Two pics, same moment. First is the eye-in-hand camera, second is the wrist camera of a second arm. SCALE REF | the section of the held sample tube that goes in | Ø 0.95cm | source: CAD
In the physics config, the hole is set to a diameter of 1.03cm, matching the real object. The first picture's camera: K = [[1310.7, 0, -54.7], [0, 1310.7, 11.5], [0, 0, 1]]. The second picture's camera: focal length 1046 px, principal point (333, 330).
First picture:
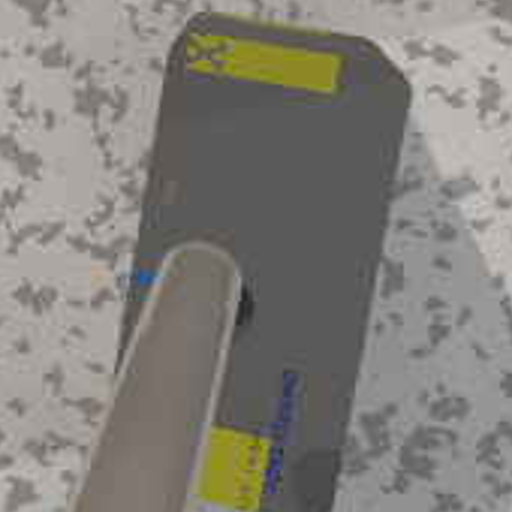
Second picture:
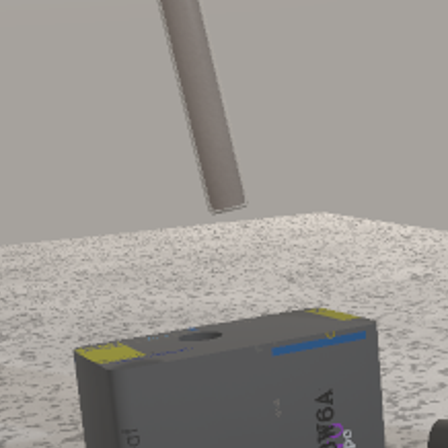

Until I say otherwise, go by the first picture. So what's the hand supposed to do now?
Tilt the held sample tube's back end 4 degrees to the right and 7 degrees toward the top of the picture, pivoting on its tip. Shift the held sample tube 1 mm to the right and 12 mm toward the bottom of the picture. Then slide it straight in.
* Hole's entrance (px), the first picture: (216, 309)
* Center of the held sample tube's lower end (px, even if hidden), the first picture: (200, 277)
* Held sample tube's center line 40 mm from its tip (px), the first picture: (147, 452)
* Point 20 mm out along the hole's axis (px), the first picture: (211, 357)
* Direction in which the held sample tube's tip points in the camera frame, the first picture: [0.30, -0.19, 0.94]
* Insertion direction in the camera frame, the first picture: [0.23, -0.07, 0.97]
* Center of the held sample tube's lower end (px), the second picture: (229, 210)
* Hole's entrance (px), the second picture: (200, 336)
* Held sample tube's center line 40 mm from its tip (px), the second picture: (187, 32)
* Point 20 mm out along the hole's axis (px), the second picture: (191, 248)
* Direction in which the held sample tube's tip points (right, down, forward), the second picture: [0.21, 0.95, 0.21]
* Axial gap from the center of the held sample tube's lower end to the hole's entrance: 27 mm
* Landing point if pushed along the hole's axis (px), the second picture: (240, 327)
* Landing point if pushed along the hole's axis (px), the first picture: (208, 223)
